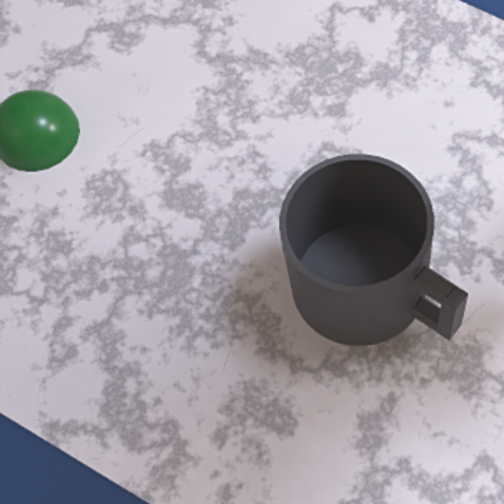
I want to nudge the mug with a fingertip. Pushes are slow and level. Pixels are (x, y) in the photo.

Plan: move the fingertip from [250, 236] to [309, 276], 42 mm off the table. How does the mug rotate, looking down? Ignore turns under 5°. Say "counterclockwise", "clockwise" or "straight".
counterclockwise
